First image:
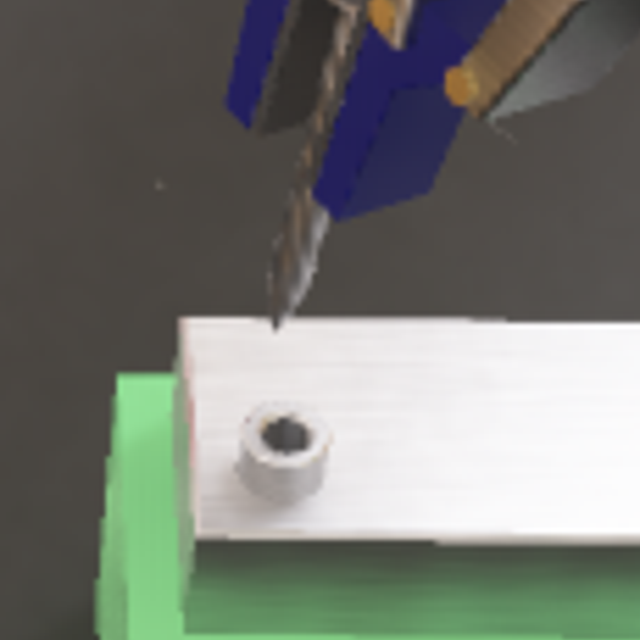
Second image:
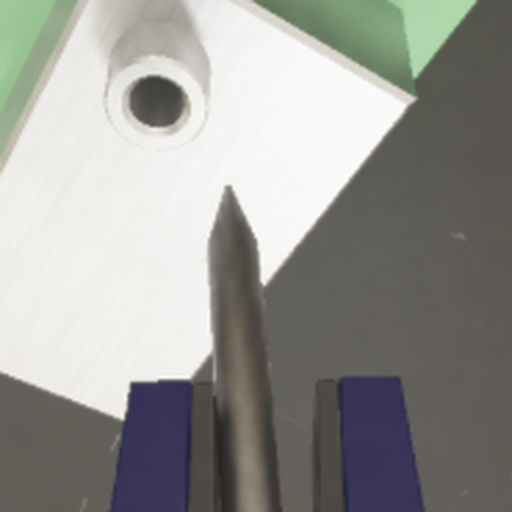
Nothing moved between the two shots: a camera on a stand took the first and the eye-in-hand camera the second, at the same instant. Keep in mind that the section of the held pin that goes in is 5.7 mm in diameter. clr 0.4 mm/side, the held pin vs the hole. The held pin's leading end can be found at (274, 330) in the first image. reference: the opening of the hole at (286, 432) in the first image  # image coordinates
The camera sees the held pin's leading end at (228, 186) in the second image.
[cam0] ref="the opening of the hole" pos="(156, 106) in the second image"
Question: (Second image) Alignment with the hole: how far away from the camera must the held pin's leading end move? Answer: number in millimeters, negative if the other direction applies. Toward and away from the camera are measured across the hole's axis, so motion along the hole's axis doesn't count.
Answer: -1.8
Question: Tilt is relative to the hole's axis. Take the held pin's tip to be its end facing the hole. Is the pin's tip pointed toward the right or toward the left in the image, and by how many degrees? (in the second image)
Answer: Toward the left, 5°
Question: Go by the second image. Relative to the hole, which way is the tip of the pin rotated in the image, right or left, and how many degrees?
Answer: Left, 5 degrees
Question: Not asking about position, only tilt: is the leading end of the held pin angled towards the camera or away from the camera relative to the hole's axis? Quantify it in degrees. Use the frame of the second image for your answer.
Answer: Towards, 11°
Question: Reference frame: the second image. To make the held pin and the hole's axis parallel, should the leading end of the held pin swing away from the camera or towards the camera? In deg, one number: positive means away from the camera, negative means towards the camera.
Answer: 11
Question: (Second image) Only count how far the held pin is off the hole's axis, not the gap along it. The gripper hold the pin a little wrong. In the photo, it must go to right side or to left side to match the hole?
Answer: Left side
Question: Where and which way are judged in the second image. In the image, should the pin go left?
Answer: Yes
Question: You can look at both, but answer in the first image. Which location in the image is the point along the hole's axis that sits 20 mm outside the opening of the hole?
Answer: (300, 335)
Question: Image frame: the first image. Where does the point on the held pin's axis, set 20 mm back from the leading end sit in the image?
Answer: (306, 214)
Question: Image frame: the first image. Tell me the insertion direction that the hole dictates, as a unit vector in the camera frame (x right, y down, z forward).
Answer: [0.00, 0.66, 0.75]
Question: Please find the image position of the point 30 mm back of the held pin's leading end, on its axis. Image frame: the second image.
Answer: (245, 419)
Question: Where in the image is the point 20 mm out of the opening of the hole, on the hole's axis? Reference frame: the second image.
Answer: (145, 215)
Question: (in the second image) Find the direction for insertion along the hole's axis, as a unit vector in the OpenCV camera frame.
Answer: [0.00, -0.78, 0.63]
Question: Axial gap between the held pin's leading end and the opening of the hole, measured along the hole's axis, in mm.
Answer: 11.4 mm
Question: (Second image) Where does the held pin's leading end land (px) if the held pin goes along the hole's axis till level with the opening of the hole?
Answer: (229, 127)
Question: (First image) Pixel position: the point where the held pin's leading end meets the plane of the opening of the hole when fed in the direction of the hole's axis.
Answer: (267, 385)
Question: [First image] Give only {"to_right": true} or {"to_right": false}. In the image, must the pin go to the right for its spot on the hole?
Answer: {"to_right": true}
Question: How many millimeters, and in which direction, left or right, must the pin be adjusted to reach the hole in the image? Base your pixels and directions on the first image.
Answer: 3.5 mm, right
